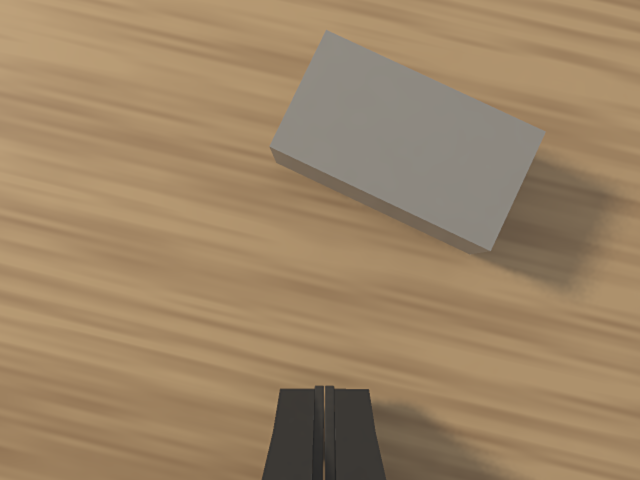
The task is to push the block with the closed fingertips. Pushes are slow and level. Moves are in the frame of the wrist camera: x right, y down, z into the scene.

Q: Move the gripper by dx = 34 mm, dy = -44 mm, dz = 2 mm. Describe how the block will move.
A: It slides, and turns counterclockwise by about 45° (seen from above).
